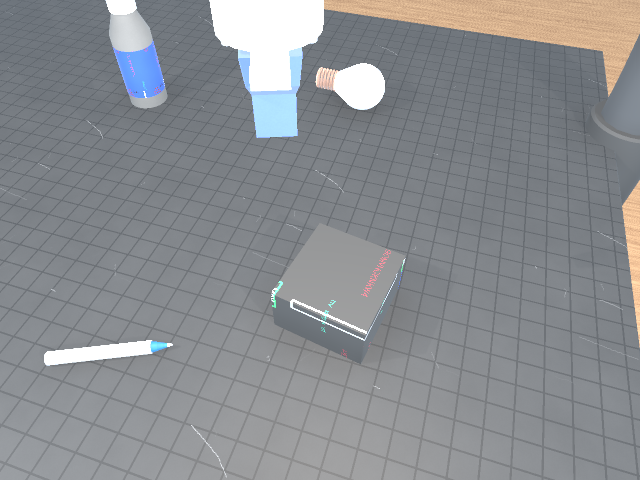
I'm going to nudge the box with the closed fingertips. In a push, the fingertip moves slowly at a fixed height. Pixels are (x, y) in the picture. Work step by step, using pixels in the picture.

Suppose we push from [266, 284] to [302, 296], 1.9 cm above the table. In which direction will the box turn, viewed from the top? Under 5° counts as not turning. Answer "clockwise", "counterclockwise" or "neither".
Center of mass: [339, 290]
Looking along the push, its line passes 1.5 cm right of the center of mass.
Pushing on the right turns it counterclockwise.
Answer: counterclockwise
